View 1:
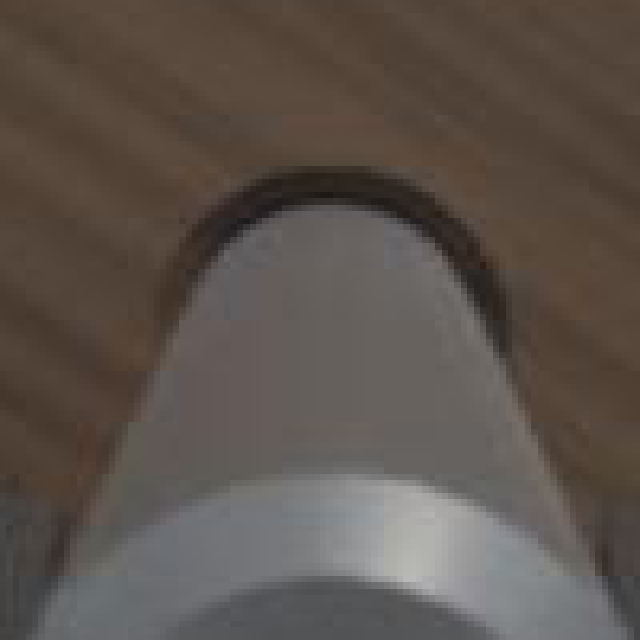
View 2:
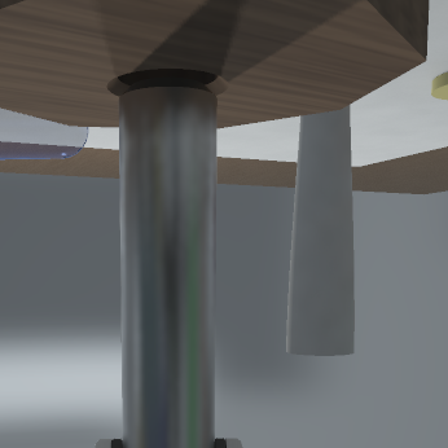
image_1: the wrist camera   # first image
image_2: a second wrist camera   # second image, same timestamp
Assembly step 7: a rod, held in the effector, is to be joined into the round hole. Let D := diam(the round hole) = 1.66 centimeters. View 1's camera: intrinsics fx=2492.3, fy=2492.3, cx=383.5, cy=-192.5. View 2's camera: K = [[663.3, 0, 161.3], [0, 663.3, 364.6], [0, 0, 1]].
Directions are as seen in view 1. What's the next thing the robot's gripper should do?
It's lined up and straight, so guide it straight in.
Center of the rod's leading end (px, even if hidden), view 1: (330, 351)
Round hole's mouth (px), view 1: (330, 348)
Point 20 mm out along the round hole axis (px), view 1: (327, 408)
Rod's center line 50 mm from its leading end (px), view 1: (329, 552)
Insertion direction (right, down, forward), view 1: [-0.02, 0.08, 1.00]
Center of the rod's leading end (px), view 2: (167, 88)
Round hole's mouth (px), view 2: (167, 87)
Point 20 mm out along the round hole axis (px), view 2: (168, 211)
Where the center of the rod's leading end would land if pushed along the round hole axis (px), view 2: (167, 87)
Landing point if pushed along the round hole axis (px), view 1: (330, 350)
